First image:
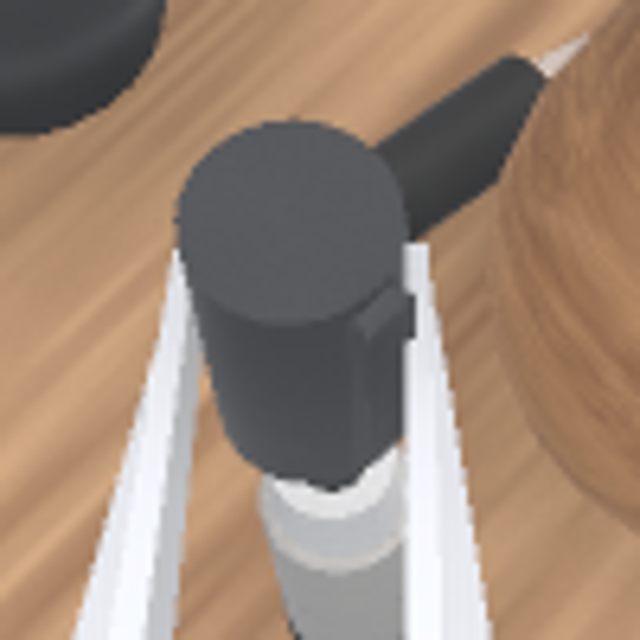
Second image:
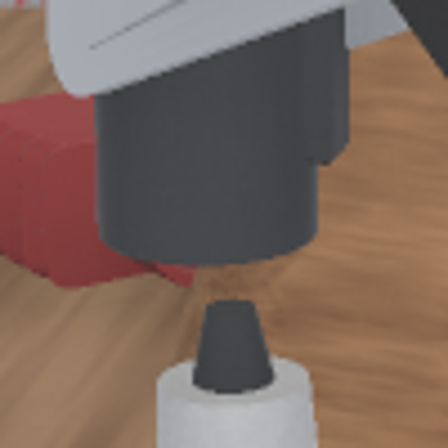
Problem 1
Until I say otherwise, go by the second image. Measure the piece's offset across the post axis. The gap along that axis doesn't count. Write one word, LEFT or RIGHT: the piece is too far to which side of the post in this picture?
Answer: LEFT
